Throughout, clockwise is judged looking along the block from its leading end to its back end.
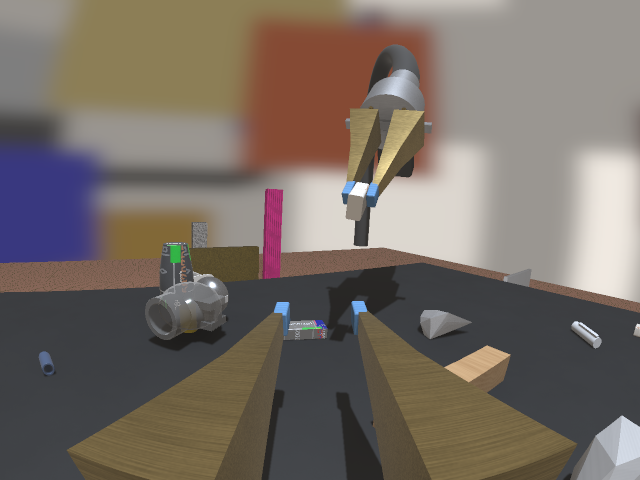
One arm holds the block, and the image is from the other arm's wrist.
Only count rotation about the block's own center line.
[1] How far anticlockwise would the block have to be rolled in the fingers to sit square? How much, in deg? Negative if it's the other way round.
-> 6
